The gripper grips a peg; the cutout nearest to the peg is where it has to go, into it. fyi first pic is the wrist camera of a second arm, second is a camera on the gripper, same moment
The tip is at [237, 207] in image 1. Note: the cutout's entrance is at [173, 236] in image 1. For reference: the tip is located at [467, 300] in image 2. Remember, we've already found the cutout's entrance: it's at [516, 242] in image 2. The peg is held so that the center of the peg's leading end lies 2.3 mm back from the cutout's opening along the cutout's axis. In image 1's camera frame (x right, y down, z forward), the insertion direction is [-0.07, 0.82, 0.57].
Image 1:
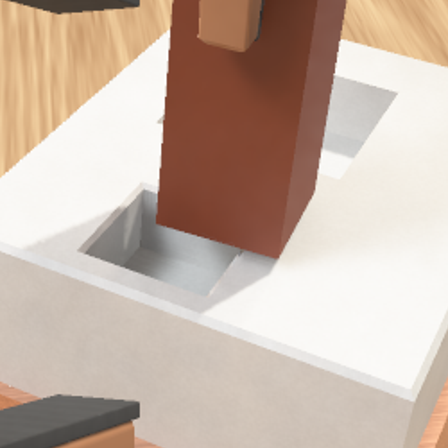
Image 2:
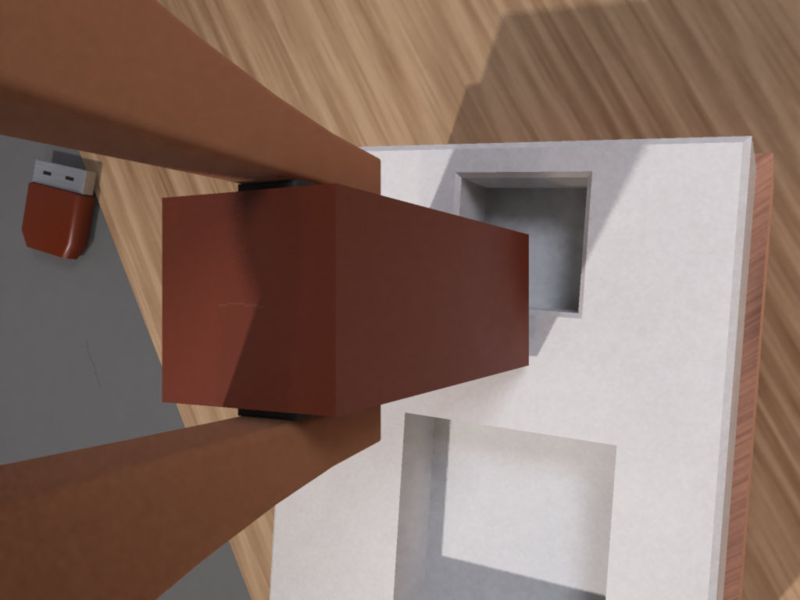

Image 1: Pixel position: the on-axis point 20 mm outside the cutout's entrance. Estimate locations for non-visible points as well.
[181, 138]

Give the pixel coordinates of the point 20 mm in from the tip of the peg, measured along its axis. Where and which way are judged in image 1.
[249, 110]

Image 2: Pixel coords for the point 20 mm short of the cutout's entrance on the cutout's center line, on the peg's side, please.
[474, 233]

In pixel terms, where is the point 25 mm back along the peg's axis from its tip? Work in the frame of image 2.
[404, 300]

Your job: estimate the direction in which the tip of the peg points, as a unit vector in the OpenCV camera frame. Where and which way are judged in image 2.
[0.45, 0.00, 0.89]

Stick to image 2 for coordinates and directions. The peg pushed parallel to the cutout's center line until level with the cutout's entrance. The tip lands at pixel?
[472, 300]

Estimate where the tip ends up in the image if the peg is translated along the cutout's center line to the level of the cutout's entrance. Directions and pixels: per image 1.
[235, 218]

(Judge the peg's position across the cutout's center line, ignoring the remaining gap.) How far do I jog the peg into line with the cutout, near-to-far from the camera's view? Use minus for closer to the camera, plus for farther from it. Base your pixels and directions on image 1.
-7 mm

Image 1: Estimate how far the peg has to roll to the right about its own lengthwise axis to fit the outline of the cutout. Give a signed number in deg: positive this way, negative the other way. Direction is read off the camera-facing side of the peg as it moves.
-4

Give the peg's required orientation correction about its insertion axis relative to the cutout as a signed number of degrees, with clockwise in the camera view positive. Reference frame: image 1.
4°

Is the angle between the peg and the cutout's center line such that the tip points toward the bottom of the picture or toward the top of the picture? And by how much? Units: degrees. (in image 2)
0°
